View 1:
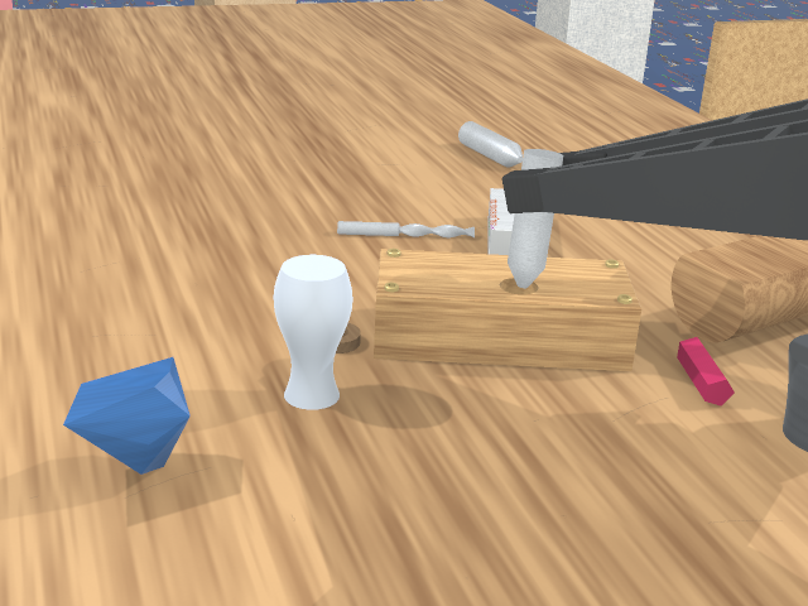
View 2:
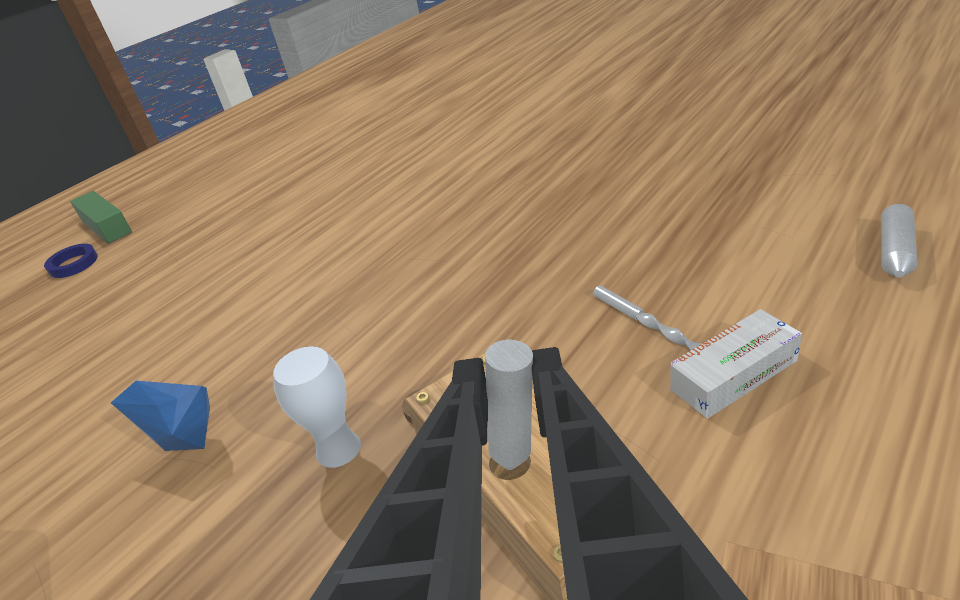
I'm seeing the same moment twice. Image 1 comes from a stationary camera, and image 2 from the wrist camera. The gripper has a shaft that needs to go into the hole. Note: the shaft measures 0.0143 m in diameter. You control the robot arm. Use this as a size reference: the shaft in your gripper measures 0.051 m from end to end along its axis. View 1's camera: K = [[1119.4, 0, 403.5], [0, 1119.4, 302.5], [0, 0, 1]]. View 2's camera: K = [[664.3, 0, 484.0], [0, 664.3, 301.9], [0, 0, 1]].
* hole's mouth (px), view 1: [518, 286]
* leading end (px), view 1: [522, 286]
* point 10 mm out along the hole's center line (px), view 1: [521, 262]
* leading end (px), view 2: [509, 465]
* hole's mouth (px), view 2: [509, 462]
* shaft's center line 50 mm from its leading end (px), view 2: [509, 357]
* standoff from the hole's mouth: 0.4 mm
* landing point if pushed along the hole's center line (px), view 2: [510, 466]
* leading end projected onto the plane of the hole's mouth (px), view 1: [522, 287]

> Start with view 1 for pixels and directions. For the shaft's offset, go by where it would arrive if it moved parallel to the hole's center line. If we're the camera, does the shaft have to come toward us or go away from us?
away from us

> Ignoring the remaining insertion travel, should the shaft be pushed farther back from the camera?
Yes.

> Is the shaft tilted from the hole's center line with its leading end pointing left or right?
left

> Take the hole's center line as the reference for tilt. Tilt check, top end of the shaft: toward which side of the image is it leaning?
Right

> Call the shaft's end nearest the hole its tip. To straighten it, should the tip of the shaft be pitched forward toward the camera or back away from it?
The tip should be pitched back away from the camera.

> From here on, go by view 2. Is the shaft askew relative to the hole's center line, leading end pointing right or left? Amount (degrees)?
left, 7°
